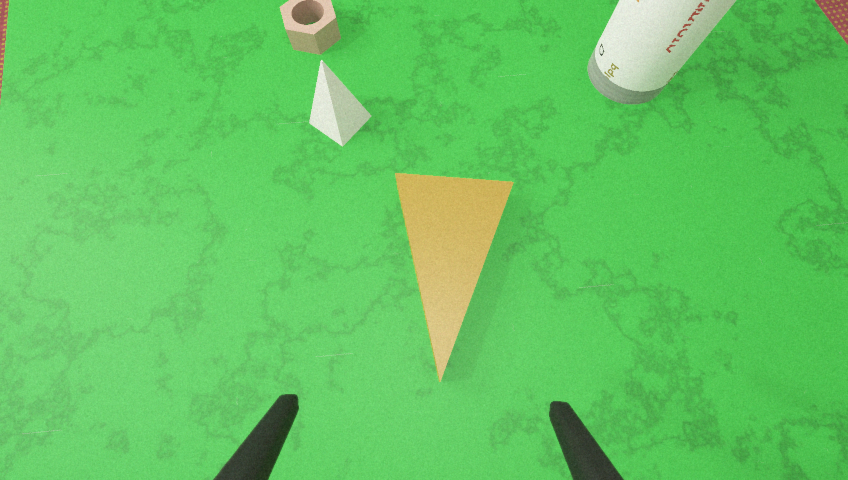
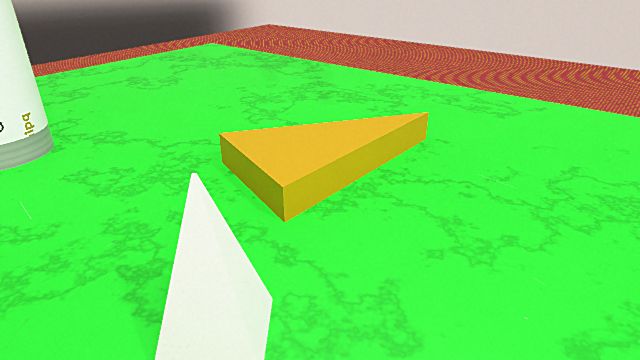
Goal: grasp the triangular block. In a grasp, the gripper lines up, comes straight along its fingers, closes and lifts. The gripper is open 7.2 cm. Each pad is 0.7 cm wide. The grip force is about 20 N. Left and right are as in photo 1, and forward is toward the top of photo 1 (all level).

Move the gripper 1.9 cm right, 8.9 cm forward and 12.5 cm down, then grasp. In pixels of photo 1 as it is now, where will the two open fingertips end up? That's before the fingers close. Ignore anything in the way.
[396, 244] and [508, 247]

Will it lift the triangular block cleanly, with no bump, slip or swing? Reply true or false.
true

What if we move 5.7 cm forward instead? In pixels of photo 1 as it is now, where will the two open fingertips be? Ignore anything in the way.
[315, 218] and [532, 223]

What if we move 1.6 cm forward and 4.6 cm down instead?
[334, 355] and [513, 360]

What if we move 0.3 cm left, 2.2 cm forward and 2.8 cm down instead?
[317, 334] and [511, 339]

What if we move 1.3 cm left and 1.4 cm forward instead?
[258, 352] and [499, 358]
